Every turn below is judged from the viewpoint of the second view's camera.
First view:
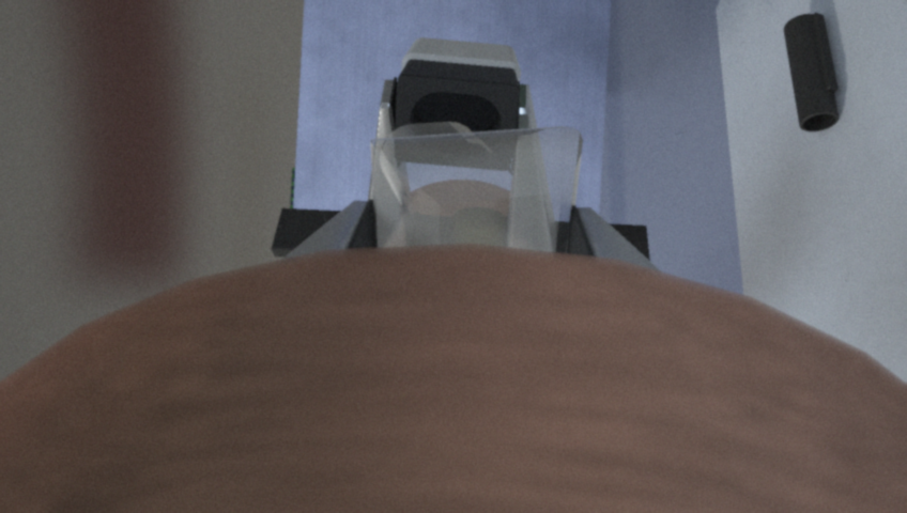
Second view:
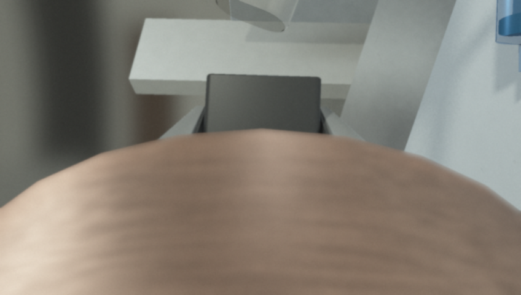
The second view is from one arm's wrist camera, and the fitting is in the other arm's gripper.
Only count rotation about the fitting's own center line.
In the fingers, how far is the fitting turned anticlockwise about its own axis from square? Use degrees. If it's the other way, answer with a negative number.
0
